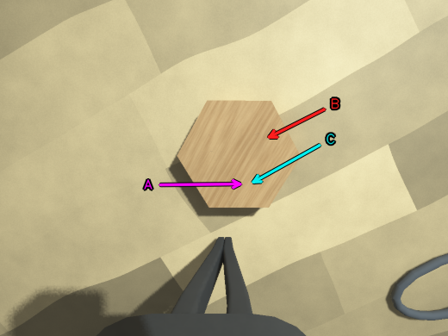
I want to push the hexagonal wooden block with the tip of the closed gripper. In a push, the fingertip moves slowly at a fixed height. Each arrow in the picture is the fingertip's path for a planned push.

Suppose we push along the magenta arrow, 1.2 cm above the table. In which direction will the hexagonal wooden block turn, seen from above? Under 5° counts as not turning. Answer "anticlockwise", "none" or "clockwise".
anticlockwise
